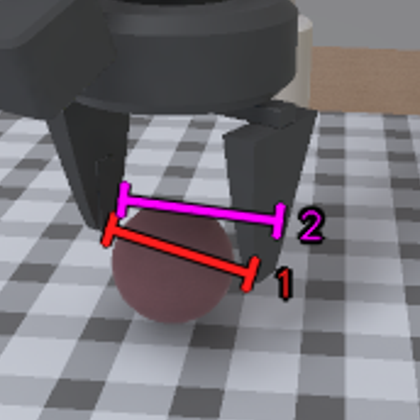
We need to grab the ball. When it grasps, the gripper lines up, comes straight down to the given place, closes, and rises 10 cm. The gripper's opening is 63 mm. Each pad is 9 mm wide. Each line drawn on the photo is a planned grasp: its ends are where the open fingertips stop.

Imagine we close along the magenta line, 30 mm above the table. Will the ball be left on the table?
Yes
